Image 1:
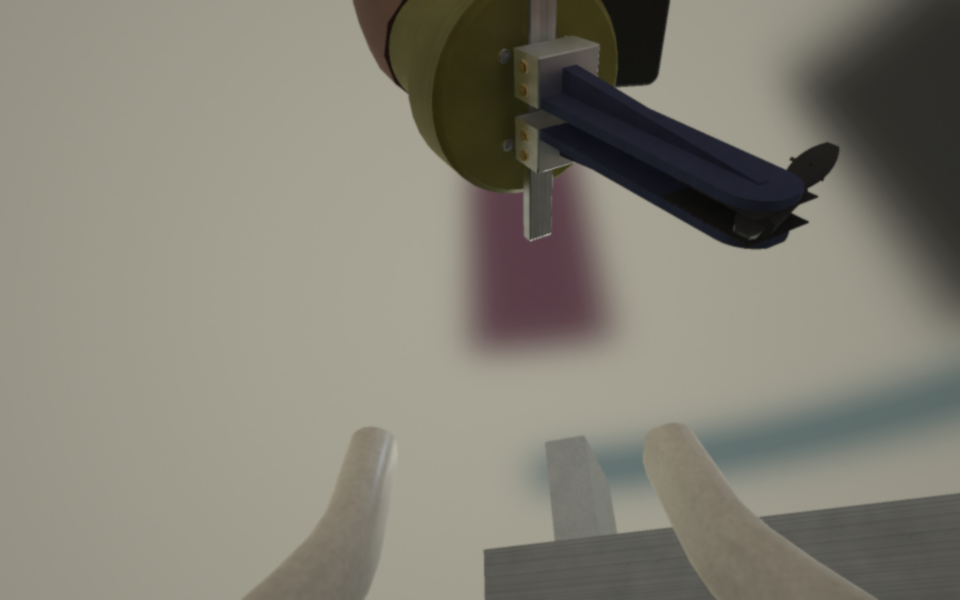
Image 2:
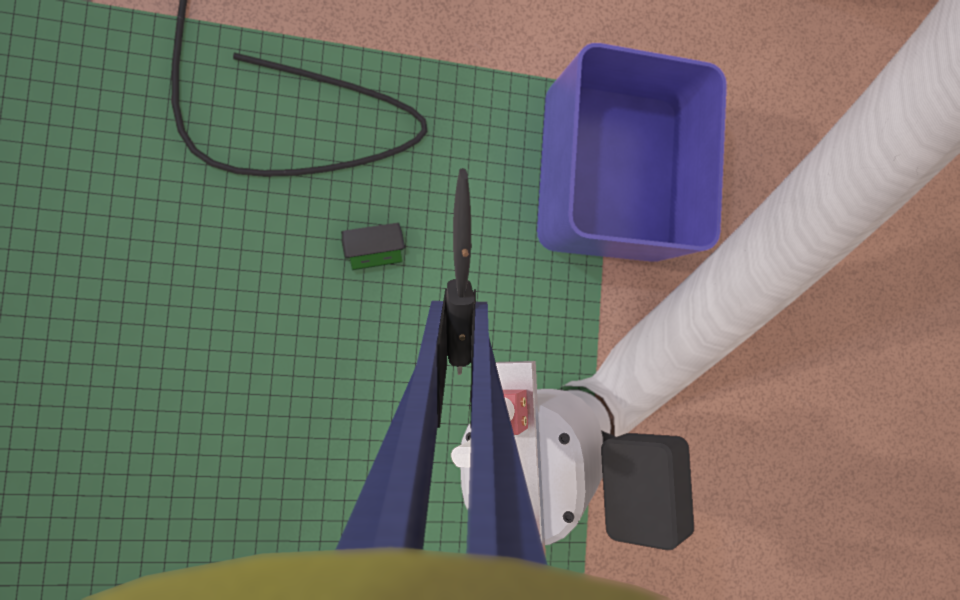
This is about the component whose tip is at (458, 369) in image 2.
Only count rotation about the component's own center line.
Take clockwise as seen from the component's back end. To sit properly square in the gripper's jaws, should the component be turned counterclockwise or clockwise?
Clockwise
